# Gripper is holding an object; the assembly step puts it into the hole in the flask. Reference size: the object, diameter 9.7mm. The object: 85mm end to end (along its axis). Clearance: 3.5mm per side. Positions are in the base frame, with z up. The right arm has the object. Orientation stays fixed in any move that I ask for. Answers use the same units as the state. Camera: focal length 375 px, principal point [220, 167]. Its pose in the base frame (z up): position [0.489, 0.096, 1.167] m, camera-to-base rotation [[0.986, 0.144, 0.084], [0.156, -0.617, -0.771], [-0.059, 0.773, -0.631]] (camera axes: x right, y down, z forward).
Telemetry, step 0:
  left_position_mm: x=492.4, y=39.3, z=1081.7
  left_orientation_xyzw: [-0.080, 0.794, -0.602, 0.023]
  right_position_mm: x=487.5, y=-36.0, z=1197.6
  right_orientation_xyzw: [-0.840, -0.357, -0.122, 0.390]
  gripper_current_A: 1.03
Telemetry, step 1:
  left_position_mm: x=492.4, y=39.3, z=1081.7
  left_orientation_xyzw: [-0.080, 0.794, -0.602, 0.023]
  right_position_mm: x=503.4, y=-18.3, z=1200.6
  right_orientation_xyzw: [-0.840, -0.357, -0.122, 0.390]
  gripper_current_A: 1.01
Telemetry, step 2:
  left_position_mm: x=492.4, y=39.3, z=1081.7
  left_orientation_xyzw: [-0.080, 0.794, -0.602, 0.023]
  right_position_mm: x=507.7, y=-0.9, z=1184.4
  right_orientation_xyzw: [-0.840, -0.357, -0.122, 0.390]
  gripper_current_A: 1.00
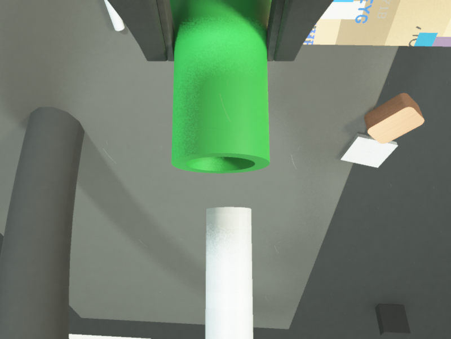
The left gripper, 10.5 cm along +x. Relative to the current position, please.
x=105.0, y=0.0, z=0.0

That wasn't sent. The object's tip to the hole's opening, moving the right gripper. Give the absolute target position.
x=505.3, y=-2.3, z=1171.1
